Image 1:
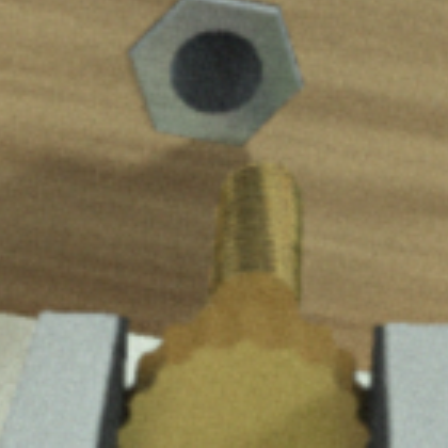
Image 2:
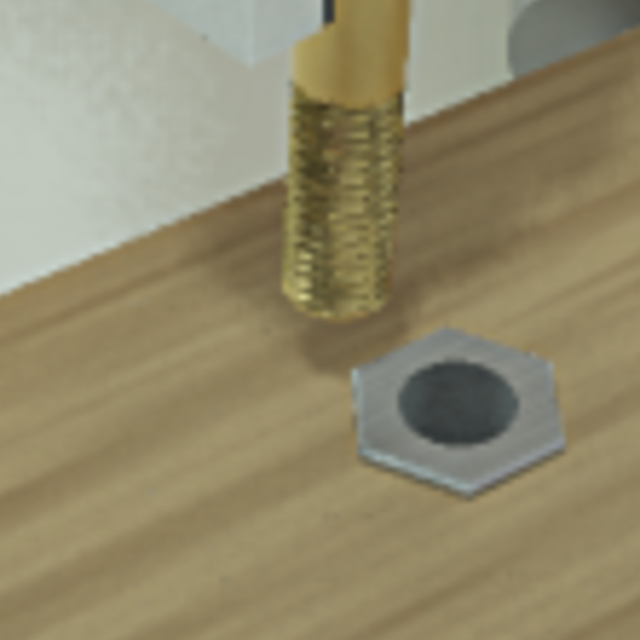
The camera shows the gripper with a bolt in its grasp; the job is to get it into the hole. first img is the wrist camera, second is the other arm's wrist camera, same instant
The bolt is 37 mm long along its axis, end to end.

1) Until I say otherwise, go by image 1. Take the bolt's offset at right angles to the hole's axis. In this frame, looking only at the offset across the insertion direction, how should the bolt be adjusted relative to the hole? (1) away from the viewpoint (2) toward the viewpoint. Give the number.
2
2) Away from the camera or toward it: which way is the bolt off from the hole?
away
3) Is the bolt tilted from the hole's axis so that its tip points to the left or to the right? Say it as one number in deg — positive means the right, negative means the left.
+3.0
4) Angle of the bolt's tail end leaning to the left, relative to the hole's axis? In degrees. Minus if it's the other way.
+3.0
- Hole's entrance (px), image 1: (216, 72)
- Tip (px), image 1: (260, 197)
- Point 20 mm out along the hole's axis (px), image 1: (215, 177)
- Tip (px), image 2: (337, 286)
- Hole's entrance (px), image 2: (458, 403)
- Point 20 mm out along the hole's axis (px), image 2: (468, 197)
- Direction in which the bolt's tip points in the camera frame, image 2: [-0.10, 0.73, 0.68]
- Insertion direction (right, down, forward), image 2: [-0.06, 0.70, 0.71]
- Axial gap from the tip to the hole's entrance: 9 mm
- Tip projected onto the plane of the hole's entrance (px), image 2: (336, 378)
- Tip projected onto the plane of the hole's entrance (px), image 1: (259, 148)
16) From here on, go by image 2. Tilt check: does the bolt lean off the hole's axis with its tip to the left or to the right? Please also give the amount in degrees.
2.0° left
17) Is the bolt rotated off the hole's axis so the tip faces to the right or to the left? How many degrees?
2.0° left
